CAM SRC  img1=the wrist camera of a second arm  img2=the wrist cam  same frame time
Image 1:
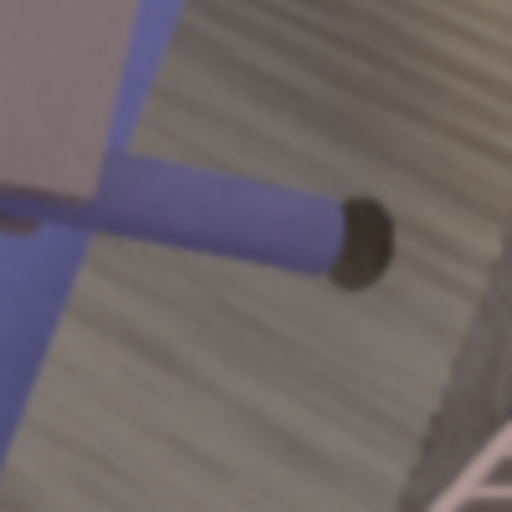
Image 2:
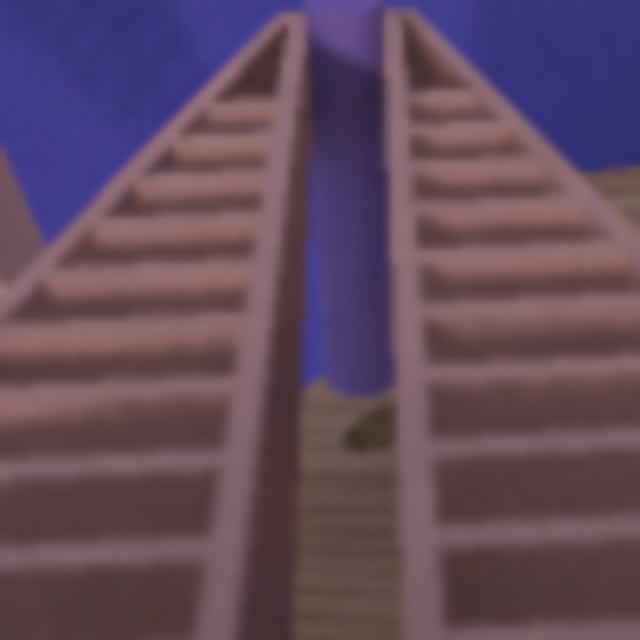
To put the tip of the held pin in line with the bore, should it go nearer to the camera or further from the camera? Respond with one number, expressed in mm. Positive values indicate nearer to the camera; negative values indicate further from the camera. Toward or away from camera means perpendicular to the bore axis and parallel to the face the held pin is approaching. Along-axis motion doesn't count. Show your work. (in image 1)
Image 1: tip at (322, 236), bore at (357, 243)
Image 2: tip at (363, 376), bore at (386, 425)
Let g be the gap along the axis, d the offset away from image 1's camera, and s the offset downward in image 1
s ≈ -0.1 mm
In image 1 it looks 3.5 mm out along the axis: 0.65 g + 0.76 d = 3.5
In image 2 it looks 5.3 mm out along the axis: 0.92 g - 0.2 d + 0.35 s = 5.3
Solving: g = 5.7 mm, d = -0.3 mm
Answer: -0.3
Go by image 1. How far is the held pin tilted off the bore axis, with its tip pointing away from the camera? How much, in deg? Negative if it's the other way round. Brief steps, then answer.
If it were straight, the held pin would be seen about 41° from end-on
It's seen about 61° from end-on
Its back end leans 61 - 41 = 20° further from the camera, so its tip points nearer to the camera
Answer: -20
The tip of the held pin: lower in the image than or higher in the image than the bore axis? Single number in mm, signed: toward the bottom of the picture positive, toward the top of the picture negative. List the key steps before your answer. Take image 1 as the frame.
Tip at (322, 236), bore at (357, 243)
Gap along the axis ≈ 5.8 mm
Pushed straight in, it lands at (359, 243)
Its miss has a component of 0.7 px toward the top of the picture
Scale that way ≈ 9.95 px/mm
Offset = 0.7 / 9.95 = 0.1 mm
Answer: -0.1
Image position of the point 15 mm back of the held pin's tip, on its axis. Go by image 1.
(186, 207)
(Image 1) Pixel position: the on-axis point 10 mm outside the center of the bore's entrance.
(291, 231)
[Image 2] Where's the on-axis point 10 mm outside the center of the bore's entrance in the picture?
(352, 338)
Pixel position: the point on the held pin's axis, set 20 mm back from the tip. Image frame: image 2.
(354, 198)
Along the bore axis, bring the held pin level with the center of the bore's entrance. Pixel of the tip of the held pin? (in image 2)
(383, 426)
